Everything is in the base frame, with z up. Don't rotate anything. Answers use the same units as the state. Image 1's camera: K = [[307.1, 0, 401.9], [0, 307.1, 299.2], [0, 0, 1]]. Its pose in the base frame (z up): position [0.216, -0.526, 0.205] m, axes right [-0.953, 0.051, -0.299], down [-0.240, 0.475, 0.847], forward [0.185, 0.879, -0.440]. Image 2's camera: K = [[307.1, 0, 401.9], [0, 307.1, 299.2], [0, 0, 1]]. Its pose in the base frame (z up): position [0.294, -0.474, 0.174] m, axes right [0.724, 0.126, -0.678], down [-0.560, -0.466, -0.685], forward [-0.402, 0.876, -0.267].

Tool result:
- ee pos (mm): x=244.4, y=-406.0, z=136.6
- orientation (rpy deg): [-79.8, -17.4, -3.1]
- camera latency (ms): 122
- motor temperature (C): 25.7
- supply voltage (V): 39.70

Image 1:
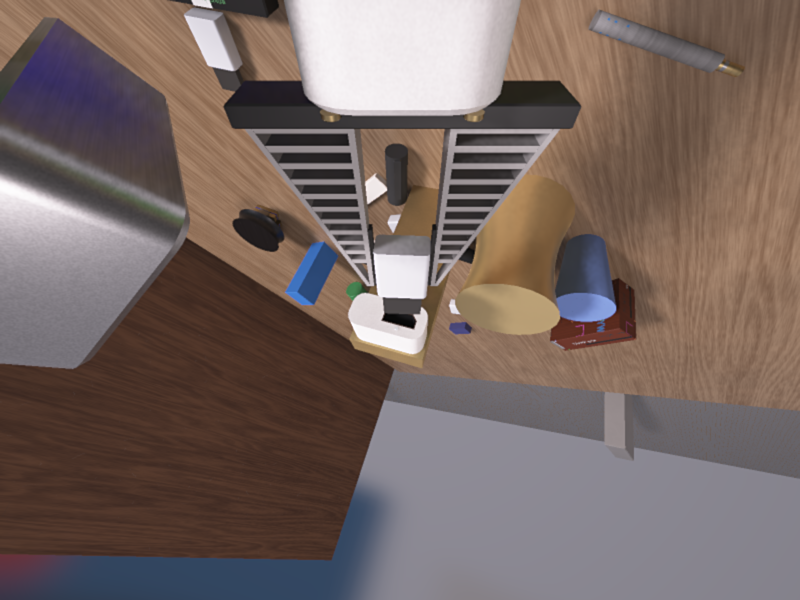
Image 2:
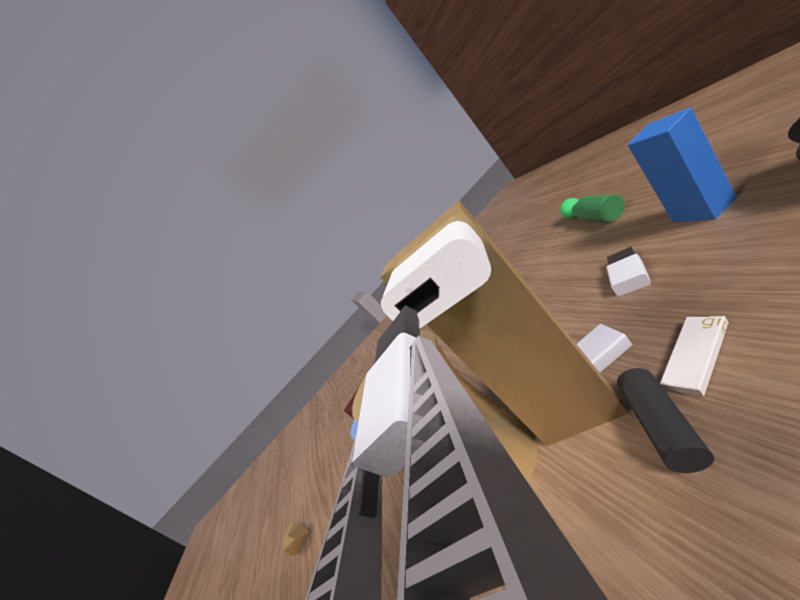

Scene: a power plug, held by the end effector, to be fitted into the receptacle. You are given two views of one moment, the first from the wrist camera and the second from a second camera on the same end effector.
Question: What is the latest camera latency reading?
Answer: 122 ms

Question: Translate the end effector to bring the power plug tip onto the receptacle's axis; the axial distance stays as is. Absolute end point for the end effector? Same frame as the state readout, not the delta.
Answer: x=248.1, y=-406.0, z=133.5
